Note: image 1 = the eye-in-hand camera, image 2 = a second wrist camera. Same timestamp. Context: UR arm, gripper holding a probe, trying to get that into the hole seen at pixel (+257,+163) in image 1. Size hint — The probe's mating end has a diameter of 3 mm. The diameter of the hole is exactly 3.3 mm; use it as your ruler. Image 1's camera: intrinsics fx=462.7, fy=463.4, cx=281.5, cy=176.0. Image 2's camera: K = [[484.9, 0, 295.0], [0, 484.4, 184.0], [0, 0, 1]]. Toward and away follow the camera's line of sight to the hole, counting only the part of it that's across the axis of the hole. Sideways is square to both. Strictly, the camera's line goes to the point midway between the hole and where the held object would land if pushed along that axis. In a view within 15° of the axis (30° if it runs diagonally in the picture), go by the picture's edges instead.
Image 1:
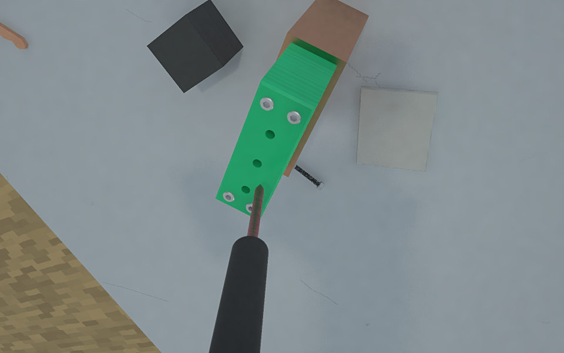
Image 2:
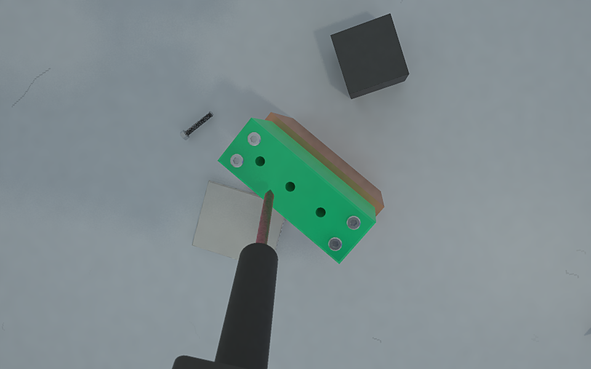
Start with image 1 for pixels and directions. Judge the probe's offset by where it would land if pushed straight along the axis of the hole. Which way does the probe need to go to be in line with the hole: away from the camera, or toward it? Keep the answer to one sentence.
It needs to go toward the camera.

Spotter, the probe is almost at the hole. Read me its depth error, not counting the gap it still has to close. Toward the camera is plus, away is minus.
-3.6 mm

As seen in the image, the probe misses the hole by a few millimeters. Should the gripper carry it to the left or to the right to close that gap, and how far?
To the left, 4.5 mm

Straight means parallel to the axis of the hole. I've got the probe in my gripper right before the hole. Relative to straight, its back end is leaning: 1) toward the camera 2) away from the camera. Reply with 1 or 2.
1

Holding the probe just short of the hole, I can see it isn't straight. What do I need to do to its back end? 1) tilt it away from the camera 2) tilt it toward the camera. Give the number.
1

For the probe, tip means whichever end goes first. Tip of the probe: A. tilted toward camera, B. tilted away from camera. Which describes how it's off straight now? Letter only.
B

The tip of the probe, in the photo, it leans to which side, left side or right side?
left

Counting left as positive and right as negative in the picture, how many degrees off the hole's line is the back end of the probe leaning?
-8.0°

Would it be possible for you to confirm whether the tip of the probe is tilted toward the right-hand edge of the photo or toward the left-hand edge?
It is tilted toward the left-hand edge.
